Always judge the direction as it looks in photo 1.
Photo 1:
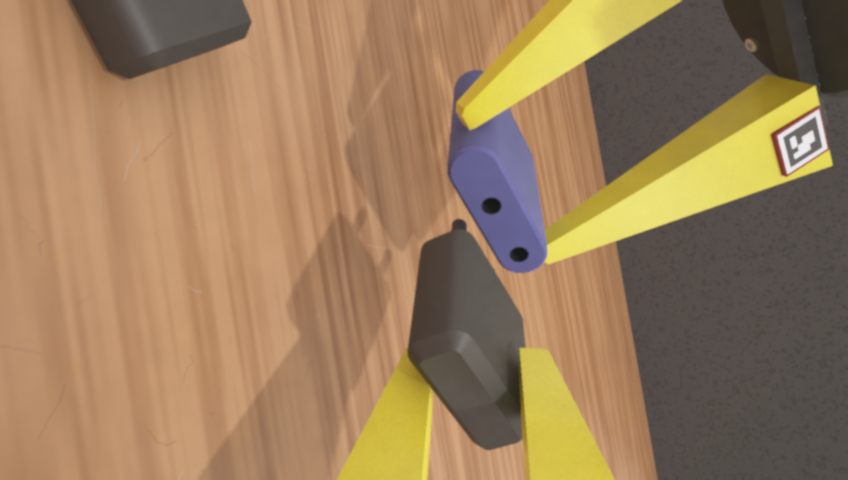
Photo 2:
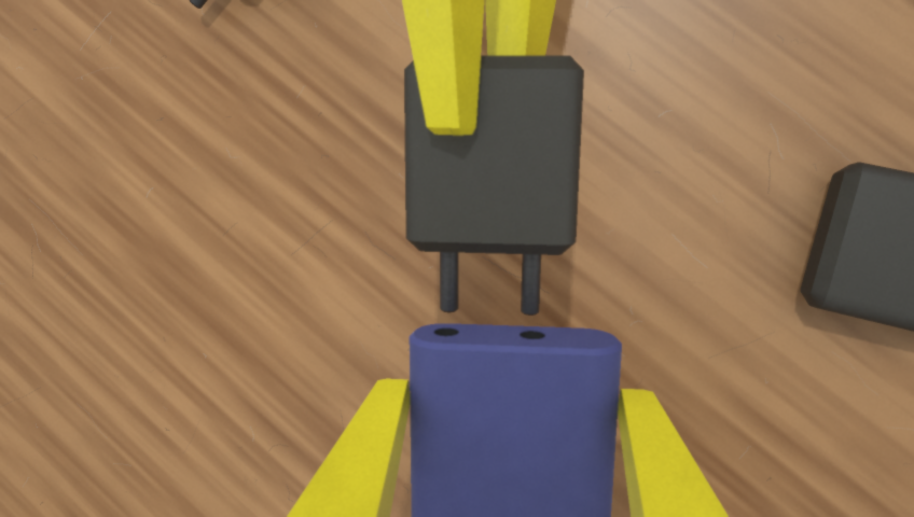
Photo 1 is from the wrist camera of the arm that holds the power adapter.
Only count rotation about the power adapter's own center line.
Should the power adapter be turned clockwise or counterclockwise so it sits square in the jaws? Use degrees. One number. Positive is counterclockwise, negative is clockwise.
-26

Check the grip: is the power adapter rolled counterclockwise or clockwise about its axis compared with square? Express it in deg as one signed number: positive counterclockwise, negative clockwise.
26
